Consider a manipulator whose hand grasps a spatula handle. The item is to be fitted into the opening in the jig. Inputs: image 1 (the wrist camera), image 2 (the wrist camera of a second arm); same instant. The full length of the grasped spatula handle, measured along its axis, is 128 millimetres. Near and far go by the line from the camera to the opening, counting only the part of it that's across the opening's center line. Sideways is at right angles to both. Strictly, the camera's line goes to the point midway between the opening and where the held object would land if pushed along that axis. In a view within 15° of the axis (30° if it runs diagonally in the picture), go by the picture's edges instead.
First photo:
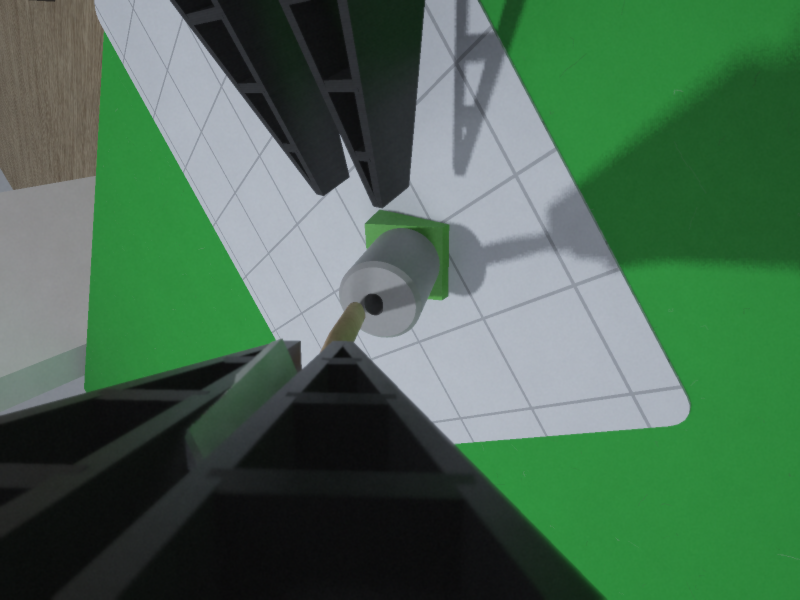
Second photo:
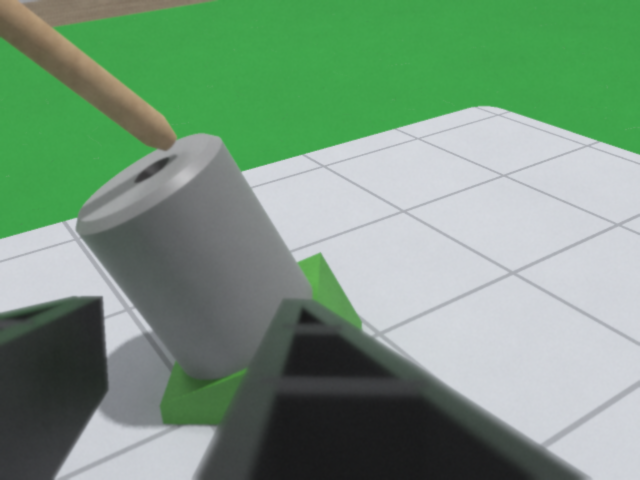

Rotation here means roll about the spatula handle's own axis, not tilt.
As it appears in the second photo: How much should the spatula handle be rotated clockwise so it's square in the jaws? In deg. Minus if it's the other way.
20

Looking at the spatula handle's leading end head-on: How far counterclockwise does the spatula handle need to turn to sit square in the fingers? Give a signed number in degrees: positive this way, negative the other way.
20

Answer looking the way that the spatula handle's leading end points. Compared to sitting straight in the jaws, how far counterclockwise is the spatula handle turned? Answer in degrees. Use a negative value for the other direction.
20
